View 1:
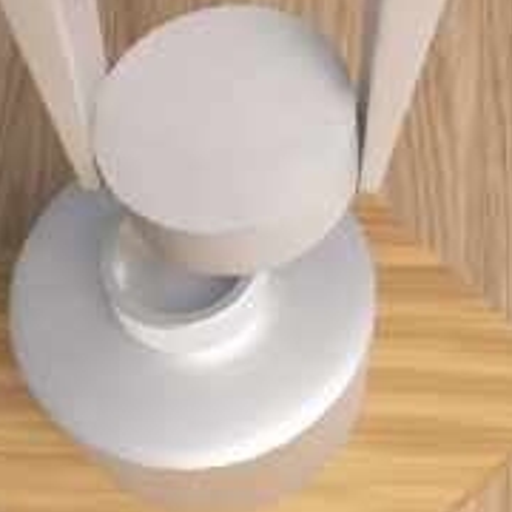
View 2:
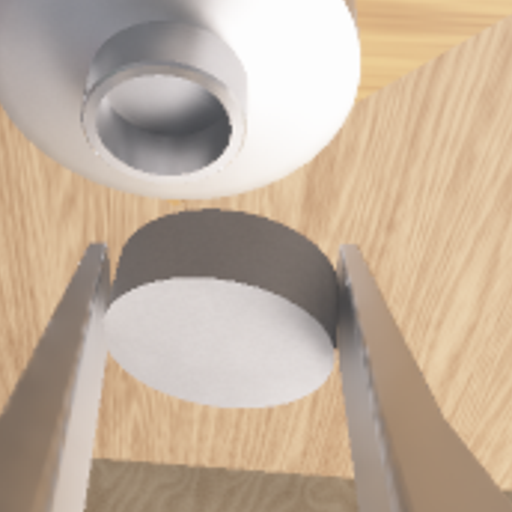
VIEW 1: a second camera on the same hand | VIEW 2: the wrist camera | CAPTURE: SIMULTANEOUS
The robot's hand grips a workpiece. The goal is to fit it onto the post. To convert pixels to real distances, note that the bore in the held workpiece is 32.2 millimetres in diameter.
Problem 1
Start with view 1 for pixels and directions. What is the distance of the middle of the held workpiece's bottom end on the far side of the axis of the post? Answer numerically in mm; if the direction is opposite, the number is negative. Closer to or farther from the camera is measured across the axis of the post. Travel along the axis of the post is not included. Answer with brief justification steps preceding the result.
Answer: View 1: leading end at [237, 165], post at [179, 251]
View 2: leading end at [228, 280], post at [163, 128]
Let g be the gap along the axis, d the offset away from view 1's camera, and s the offset to the right in view 1
s ≈ 12.0 mm
In view 1 it looks 9.7 mm out along the axis: 0.49 g + 0.87 d - 0.07 s = 9.7
In view 2 it looks 22.7 mm out along the axis: 0.69 g - 0.68 d - 0.26 s = 22.7
Solving: g = 31.7 mm, d = -5.8 mm
=> -5.8
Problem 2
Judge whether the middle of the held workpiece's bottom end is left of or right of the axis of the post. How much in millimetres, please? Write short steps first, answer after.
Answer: Leading end at [237, 165], post at [179, 251]
Gap along the axis ≈ 31.8 mm
Pushed straight on, it lands at [251, 265]
Its miss has a component of 67.3 px right
Scale that way ≈ 5.6 px/mm
Offset = 67.3 / 5.6 = 12.0 mm
=> 12.0 mm right
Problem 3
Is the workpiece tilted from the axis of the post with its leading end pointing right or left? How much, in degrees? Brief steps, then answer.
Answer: Leading end at [237, 165]
10 mm back along its center line: [225, 125]
If it were straight, that would be at [231, 123]
The difference has a component of 6.8 px left
At about 7.4 px/mm, that's 6.8 / 7.4 = 0.9 mm
Its back end leans asin(0.9 / 10) = 5° that way, so its leading end points right
=> 5° right
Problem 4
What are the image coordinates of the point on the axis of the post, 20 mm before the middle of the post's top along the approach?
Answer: [162, 192]
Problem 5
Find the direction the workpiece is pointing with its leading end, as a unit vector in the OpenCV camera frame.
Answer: [0.15, 0.36, 0.92]
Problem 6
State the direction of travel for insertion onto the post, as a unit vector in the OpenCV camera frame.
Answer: [0.06, 0.38, 0.92]
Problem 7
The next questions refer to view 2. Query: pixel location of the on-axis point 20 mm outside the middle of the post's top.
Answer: [152, 210]
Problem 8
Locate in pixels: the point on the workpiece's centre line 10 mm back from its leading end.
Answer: [219, 332]
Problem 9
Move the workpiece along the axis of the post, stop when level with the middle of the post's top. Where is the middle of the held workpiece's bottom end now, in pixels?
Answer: [235, 142]
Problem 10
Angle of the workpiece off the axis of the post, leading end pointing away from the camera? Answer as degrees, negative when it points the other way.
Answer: -2
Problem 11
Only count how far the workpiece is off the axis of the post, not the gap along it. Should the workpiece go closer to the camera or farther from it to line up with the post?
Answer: Closer
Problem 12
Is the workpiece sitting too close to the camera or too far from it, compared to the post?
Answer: Too far
